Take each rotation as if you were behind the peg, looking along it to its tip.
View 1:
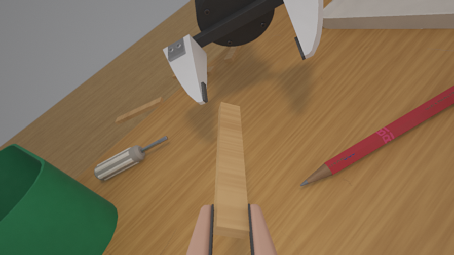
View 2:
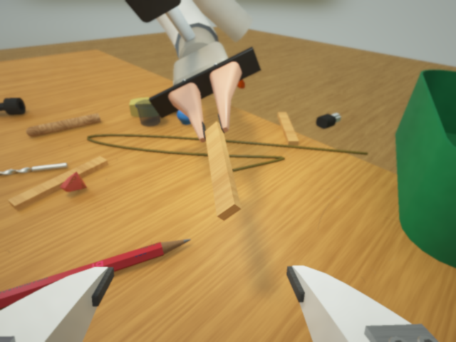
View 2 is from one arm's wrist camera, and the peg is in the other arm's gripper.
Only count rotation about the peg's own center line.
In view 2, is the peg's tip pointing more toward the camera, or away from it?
Toward

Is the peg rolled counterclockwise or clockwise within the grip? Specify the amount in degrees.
Clockwise, 17 degrees

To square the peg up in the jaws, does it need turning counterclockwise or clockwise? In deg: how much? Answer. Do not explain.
Counterclockwise, 17 degrees
